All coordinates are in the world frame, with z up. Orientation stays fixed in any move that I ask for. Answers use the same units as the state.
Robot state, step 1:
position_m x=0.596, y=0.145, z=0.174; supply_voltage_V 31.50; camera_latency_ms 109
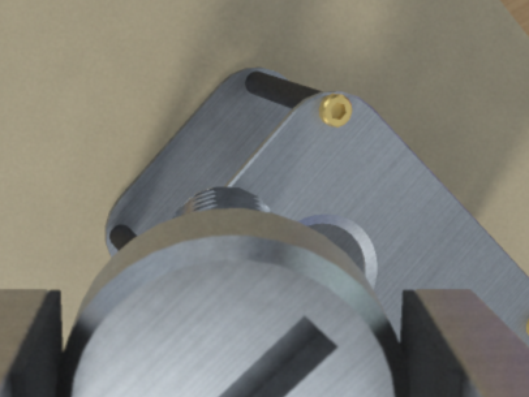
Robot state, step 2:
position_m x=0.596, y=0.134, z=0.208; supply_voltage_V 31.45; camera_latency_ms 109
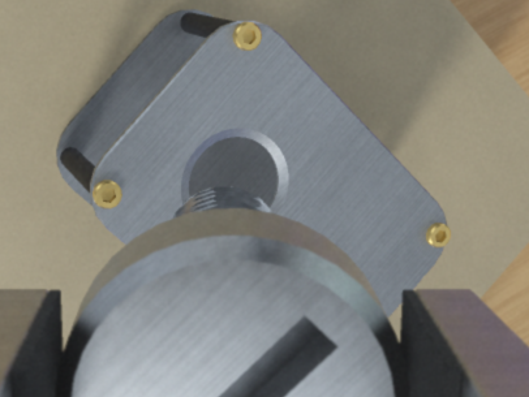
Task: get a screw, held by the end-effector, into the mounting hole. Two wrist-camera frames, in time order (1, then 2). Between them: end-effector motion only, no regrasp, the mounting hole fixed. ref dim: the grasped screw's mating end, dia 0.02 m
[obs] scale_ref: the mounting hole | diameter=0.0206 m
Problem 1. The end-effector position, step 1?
x=0.596, y=0.145, z=0.174

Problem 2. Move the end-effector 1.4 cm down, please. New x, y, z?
x=0.596, y=0.134, z=0.194
